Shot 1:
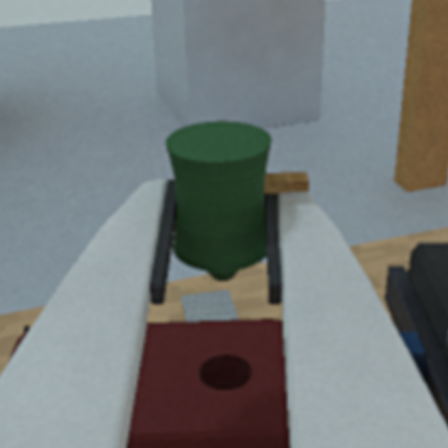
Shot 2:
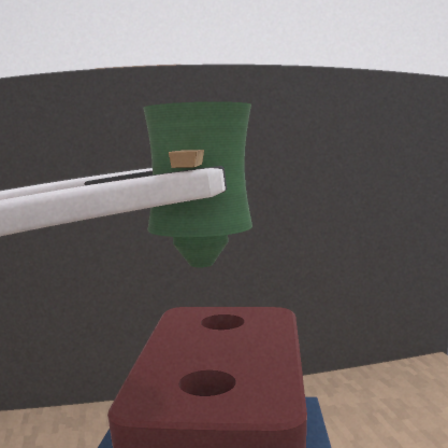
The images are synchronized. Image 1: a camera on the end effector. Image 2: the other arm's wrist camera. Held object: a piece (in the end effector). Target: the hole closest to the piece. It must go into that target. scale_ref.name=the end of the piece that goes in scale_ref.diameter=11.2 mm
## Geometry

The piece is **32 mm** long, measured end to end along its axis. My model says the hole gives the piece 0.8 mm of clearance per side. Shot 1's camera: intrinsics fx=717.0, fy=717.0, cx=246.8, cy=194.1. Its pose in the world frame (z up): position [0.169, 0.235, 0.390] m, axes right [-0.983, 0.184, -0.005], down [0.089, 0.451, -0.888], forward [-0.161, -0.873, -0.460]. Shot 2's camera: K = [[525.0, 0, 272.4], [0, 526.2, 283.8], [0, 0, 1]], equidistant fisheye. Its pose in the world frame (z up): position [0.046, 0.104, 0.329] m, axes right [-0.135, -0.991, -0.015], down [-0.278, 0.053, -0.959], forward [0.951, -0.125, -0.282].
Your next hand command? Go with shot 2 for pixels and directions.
It's lined up and straight, so push it straight in.
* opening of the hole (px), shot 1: (225, 371)
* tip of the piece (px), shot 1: (223, 275)
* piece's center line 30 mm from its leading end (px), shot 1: (219, 149)
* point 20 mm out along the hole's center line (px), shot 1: (223, 301)
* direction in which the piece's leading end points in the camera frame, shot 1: [0.01, 0.89, 0.45]
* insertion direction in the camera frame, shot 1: [0.01, 0.89, 0.45]
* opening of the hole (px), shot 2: (207, 382)
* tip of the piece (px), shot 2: (201, 264)
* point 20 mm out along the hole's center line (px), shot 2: (203, 296)
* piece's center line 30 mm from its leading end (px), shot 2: (197, 115)
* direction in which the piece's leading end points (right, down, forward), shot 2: [0.00, 0.96, 0.28]
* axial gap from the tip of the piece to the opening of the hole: 26.8 mm
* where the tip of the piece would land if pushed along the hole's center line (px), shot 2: (206, 382)
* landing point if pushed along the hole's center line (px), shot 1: (225, 372)
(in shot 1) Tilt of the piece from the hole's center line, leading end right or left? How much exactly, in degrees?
0°
